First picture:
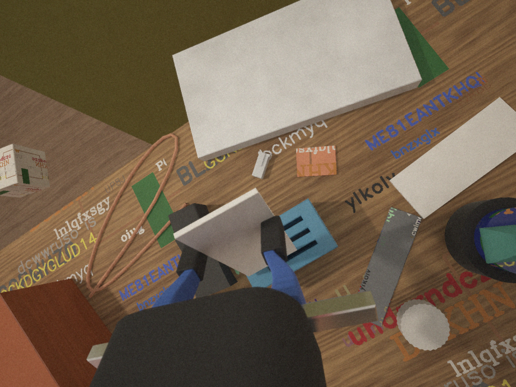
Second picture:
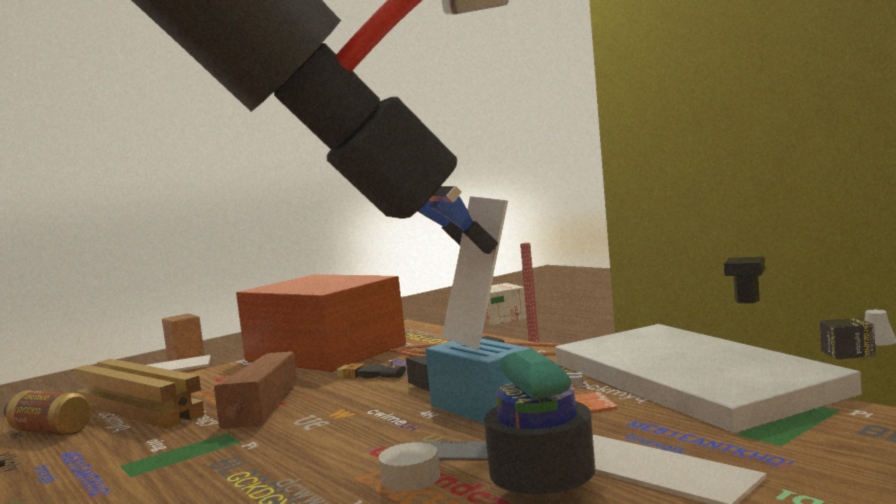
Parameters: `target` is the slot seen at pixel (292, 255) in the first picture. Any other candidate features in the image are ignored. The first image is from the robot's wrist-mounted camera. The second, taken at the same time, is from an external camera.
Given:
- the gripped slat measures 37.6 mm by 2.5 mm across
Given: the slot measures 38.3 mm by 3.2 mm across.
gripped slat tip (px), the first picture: (272, 261)
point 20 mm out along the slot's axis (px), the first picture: (288, 258)
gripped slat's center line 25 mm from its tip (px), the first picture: (262, 253)
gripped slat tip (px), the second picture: (459, 343)
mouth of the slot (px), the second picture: (469, 351)
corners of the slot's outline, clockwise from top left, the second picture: (449, 348), (453, 347), (490, 355), (486, 356)
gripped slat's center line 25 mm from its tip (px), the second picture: (467, 306)
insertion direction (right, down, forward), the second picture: [0.10, 0.99, 0.10]
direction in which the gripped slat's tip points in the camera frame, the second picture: [-0.19, 0.98, 0.00]
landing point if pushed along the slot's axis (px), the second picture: (460, 347)
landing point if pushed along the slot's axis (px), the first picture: (272, 261)
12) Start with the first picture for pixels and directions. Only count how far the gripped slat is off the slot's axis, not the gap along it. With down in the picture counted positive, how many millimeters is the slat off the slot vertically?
4 mm
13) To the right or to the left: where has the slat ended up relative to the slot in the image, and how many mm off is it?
To the left, 13 mm
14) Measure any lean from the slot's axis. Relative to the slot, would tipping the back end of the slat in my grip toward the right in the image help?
Yes
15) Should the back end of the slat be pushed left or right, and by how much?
Right, 3°
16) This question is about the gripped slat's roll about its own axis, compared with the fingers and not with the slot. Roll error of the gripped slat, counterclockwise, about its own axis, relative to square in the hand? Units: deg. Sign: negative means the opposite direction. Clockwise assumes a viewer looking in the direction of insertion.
16
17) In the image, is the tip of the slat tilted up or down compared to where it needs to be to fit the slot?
down
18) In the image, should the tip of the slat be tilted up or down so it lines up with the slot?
up
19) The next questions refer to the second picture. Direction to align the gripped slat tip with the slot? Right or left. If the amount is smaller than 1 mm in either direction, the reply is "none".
right
